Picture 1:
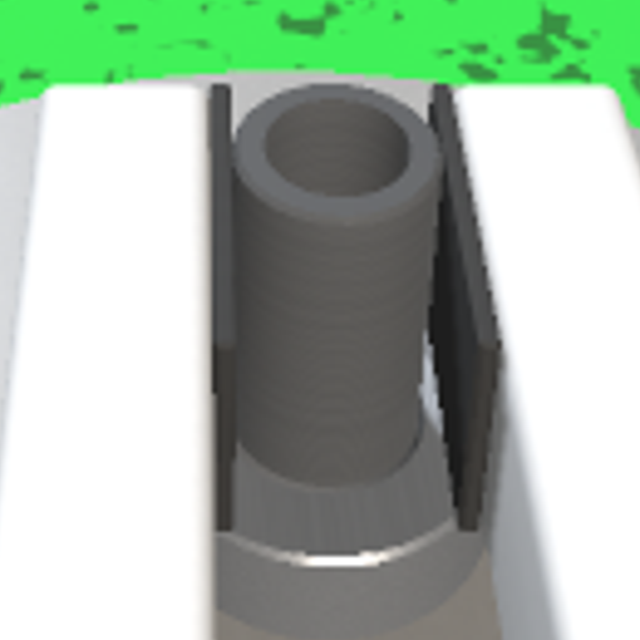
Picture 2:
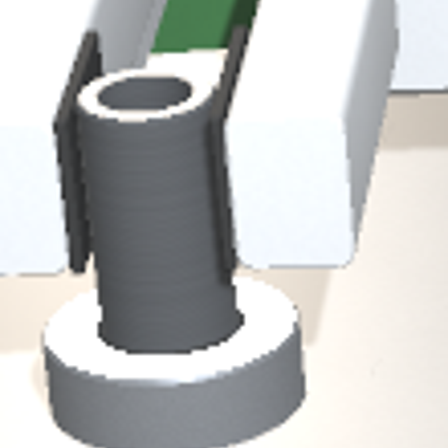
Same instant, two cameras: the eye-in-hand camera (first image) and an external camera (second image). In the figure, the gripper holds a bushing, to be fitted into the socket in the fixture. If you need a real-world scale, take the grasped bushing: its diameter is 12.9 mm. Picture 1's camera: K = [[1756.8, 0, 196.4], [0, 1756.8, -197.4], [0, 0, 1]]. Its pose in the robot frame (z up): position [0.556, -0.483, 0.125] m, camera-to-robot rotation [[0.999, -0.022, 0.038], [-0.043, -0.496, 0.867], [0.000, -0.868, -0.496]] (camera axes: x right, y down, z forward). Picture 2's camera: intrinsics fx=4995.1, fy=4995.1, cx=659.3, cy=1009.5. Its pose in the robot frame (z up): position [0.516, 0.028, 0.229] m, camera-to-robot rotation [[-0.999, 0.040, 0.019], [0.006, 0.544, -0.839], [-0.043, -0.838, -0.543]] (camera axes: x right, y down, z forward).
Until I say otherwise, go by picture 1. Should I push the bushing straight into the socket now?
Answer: Yes. It's lined up and straight, so push it straight in.
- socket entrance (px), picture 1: [321, 407]
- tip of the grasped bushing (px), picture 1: [323, 407]
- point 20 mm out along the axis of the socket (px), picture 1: [333, 182]
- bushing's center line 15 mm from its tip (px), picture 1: [332, 242]
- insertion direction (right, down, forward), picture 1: [0.00, 0.87, 0.50]
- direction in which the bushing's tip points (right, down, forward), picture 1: [0.00, 0.87, 0.50]
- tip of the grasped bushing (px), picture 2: [169, 322]
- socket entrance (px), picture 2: [170, 324]
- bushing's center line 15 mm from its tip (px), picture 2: [153, 173]
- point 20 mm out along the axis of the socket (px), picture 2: [149, 125]
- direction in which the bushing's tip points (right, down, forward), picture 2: [0.05, 0.84, 0.54]
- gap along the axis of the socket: 0.2 mm
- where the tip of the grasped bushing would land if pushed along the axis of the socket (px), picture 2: [170, 324]
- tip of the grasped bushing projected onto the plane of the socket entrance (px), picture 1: [323, 409]
